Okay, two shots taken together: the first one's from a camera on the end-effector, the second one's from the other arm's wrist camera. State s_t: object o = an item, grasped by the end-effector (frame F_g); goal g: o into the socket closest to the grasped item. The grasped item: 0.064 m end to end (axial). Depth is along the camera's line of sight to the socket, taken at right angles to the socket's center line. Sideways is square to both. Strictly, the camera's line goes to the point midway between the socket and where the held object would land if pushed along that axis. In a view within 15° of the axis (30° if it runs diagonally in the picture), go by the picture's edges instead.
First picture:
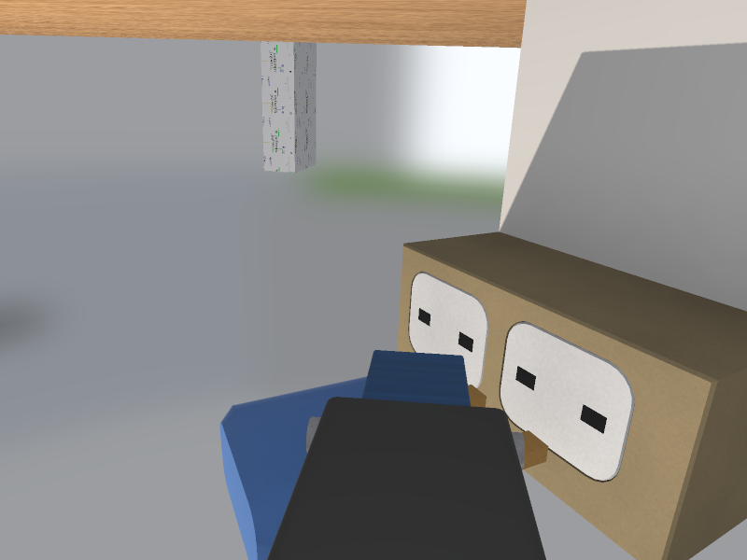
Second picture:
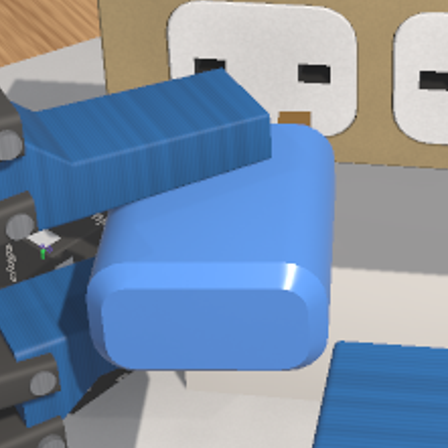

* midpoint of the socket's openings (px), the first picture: (557, 397)
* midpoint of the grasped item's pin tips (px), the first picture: (507, 419)
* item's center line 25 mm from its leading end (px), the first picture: (416, 445)
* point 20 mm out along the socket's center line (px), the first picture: (500, 417)
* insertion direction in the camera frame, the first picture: [0.86, -0.14, 0.50]
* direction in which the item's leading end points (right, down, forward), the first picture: [0.91, -0.12, 0.41]
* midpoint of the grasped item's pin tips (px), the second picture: (239, 119)
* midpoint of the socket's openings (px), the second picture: (262, 71)
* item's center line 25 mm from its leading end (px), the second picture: (228, 190)
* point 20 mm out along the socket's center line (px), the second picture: (244, 122)
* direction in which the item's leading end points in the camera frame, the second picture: [0.03, -0.47, 0.88]
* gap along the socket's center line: 19 mm
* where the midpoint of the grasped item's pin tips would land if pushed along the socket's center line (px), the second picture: (256, 70)
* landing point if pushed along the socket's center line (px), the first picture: (560, 399)
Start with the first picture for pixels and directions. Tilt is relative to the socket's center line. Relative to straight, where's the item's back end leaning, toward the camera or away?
It's leaning away from the camera.
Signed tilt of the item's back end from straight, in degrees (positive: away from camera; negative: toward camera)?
+4.9°
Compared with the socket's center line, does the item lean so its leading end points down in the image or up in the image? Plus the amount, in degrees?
3.2 deg down
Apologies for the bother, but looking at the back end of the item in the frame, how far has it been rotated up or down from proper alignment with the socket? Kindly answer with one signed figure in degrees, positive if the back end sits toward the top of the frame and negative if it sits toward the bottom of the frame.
+3.2°
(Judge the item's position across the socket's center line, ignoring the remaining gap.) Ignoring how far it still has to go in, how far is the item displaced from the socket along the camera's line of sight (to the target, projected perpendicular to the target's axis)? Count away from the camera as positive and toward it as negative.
-1 mm
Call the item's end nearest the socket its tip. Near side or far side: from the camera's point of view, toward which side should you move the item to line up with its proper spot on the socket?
Far side
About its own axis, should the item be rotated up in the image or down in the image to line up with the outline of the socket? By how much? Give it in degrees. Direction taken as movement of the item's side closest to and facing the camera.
0.7 deg down
